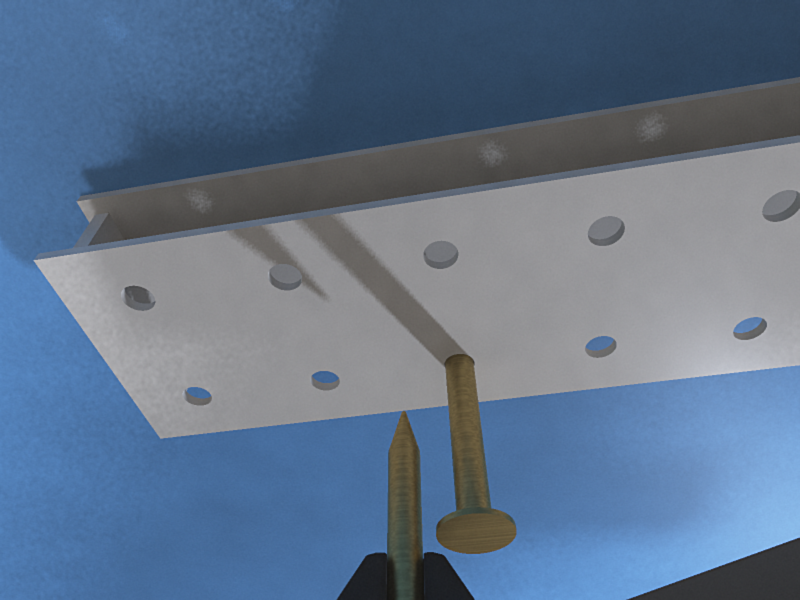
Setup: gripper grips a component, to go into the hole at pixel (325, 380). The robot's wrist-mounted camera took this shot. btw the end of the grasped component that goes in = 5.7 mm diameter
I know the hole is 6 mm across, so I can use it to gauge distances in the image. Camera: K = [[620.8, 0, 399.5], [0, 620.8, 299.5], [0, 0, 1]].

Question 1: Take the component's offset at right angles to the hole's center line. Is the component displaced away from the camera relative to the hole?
No
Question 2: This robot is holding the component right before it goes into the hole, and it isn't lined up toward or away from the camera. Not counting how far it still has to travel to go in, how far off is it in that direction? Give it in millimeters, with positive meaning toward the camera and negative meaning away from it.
+4.5 mm
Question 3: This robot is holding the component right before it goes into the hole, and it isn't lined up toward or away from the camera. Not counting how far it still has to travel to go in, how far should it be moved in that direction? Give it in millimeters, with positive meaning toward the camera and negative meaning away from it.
-4.5 mm
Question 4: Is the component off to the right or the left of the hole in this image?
The right
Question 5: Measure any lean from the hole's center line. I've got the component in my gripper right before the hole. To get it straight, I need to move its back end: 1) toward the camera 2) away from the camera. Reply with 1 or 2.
1
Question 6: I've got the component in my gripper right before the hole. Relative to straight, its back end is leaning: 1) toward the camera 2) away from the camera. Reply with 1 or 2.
2
